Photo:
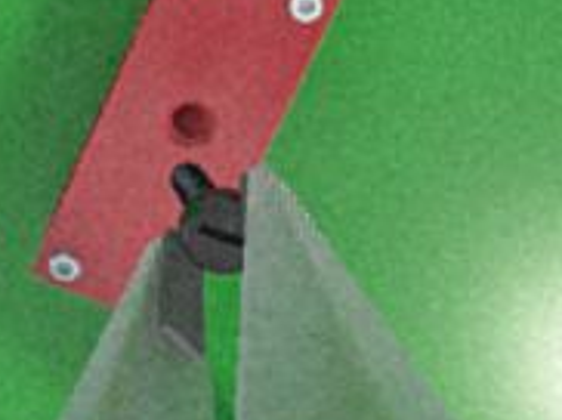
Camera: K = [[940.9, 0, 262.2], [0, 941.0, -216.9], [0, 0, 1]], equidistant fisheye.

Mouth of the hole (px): [190, 123]
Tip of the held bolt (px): [188, 178]
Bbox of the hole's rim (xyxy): [170, 105, 209, 141]
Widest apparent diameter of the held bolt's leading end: 37 px
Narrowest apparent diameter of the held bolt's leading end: 34 px
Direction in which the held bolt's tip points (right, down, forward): [-0.25, 0.13, 0.96]
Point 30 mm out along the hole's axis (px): [188, 192]
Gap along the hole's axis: 25 mm
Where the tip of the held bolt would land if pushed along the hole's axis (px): [189, 122]
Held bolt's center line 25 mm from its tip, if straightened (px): [186, 253]
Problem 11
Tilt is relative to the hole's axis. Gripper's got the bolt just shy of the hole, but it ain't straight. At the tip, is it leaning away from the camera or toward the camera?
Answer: Away
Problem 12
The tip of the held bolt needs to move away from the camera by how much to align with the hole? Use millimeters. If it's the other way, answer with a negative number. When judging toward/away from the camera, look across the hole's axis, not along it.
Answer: 0
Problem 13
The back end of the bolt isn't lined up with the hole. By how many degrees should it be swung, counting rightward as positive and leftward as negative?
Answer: -10°
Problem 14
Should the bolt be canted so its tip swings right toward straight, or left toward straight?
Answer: Right
